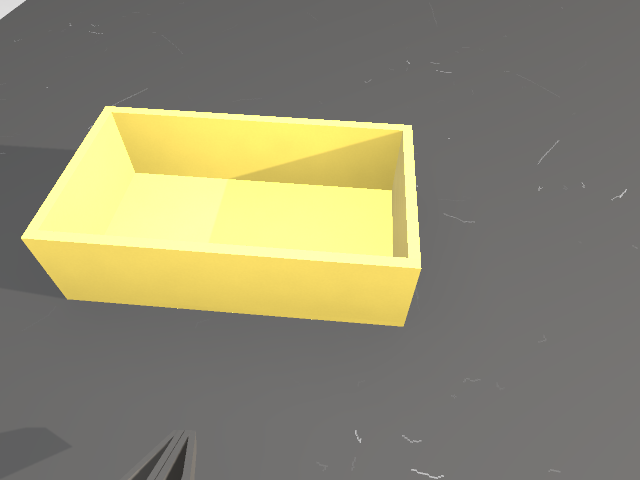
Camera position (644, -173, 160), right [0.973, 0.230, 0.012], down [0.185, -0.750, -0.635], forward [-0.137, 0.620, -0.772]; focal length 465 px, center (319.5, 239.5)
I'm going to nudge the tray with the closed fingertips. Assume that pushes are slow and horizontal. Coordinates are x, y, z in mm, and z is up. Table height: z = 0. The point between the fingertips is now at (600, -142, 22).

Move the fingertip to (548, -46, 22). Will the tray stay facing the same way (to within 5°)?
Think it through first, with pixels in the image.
The push goes from (185, 440) to (164, 180).
In the image, it goes mostly up.
The center of mass is at (246, 217). Projected to the push's height, it's at (244, 204).
The push's line passes left of the center of mass.
Pushing up, left of the center of mass, turns it clockwise.
Answer: No.

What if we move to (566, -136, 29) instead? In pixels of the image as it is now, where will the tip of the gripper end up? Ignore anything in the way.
(81, 380)

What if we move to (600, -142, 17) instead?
(189, 446)
